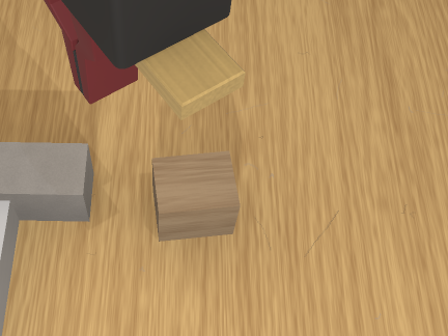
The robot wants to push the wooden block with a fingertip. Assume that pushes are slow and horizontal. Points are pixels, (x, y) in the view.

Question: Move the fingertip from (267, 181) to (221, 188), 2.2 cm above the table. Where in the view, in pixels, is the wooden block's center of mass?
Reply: (193, 197)

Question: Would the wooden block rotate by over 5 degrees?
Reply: No.
